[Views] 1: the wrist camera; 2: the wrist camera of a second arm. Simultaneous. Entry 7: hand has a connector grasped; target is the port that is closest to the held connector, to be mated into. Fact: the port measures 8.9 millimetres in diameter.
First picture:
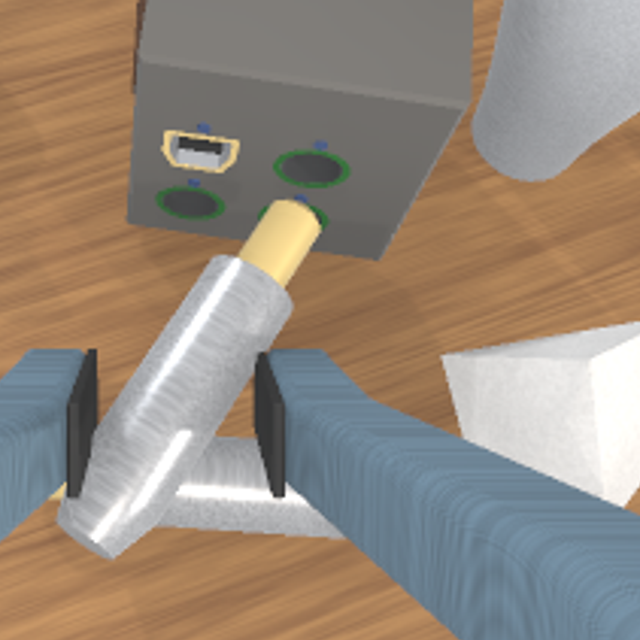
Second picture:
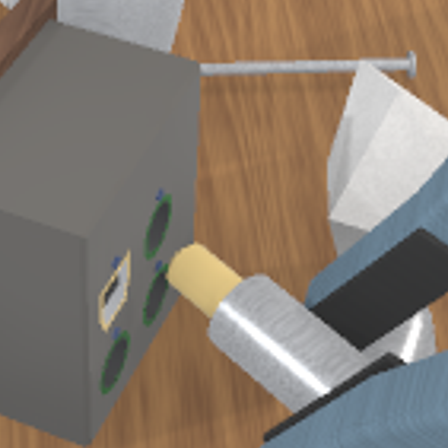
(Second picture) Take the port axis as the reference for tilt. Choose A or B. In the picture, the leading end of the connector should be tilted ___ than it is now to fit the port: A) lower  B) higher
A

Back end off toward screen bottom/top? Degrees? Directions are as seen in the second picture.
Toward screen bottom, 18.3°

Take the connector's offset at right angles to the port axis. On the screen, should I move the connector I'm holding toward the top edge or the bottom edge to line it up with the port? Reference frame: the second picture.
top

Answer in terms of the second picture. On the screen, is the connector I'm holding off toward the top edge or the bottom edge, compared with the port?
bottom

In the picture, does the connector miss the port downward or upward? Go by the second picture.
It misses downward in the picture.

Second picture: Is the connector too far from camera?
Yes

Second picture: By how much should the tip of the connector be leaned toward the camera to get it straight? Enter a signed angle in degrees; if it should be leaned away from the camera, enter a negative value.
17.1°

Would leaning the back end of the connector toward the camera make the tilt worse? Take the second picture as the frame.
Yes

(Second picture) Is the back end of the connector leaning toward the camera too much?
Yes
